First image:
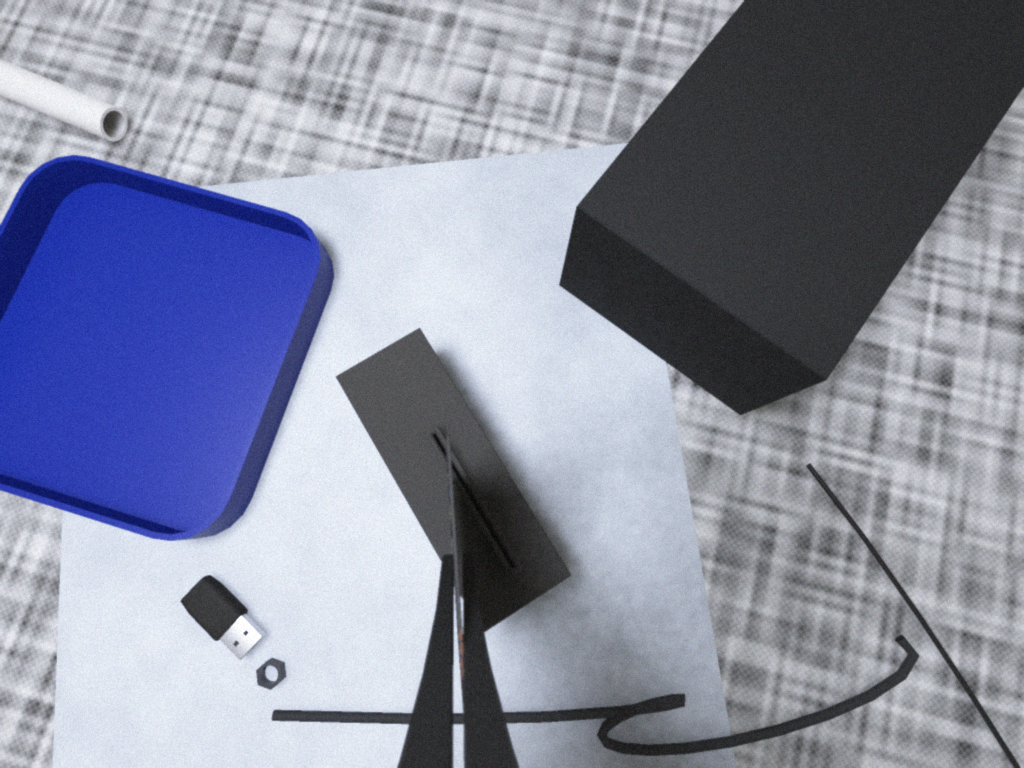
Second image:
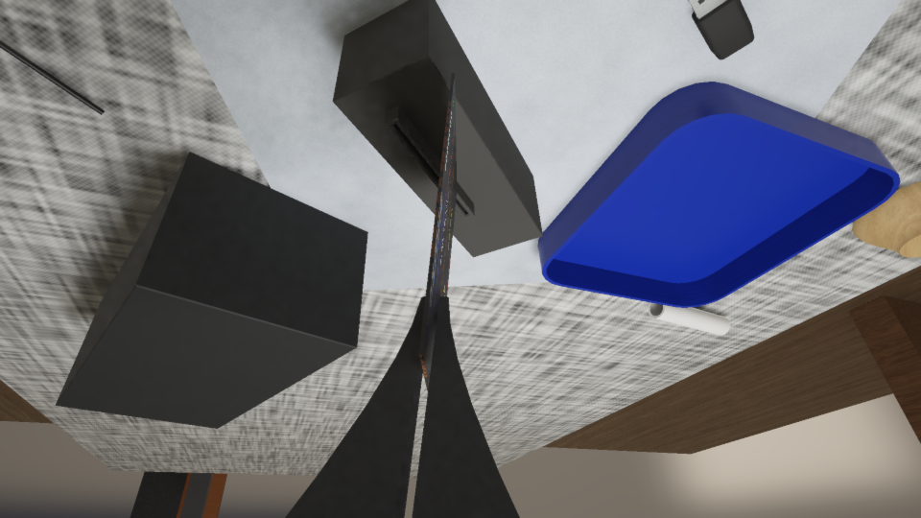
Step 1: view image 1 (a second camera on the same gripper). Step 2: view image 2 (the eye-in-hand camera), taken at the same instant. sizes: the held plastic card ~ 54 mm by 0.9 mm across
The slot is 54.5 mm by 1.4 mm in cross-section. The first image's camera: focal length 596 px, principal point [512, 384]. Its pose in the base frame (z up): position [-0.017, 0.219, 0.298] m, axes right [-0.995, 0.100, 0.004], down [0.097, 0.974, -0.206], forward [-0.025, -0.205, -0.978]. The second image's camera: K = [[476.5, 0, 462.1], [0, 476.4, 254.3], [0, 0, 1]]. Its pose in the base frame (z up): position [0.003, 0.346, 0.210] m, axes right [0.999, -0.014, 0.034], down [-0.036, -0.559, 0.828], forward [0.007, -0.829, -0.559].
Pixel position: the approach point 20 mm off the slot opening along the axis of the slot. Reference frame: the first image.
[468, 498]
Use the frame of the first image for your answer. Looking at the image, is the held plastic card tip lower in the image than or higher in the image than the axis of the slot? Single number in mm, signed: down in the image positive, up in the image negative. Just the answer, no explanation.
19.7
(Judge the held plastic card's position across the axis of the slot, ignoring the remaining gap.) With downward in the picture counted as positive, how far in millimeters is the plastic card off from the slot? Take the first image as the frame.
+19.7 mm
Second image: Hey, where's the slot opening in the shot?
[434, 175]
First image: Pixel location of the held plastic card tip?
[453, 558]
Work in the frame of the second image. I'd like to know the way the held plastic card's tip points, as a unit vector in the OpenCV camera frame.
[0.07, -0.85, 0.51]
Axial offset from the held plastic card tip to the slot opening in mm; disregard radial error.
1.6 mm
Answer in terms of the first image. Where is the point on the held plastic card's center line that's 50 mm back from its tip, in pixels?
[454, 561]
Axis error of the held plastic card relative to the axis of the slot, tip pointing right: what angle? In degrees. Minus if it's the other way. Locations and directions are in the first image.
-5
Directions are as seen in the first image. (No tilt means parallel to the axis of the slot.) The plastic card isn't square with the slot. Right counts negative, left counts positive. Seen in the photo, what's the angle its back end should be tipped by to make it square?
5°
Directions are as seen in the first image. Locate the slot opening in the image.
[472, 499]
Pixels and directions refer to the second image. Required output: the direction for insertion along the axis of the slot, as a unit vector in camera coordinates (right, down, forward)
[-0.03, -0.83, 0.56]
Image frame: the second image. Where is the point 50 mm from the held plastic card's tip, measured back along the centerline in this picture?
[441, 266]
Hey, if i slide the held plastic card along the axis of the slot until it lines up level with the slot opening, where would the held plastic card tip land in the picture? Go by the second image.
[454, 136]
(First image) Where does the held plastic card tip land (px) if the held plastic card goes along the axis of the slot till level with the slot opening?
[454, 557]
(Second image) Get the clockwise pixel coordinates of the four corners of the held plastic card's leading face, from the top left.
[451, 76], [454, 76], [456, 187], [454, 187]
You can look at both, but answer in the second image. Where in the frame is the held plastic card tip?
[454, 139]
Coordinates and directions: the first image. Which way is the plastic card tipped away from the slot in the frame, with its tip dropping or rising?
dropping
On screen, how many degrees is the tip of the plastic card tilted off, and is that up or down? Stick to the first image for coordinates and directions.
3°, down
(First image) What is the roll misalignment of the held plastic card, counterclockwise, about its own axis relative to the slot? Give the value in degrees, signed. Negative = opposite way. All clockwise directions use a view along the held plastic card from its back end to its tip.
-27
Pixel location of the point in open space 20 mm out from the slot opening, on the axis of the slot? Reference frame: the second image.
[434, 217]
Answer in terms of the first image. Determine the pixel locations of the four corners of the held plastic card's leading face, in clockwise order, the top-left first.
[447, 482], [450, 482], [460, 638], [457, 638]
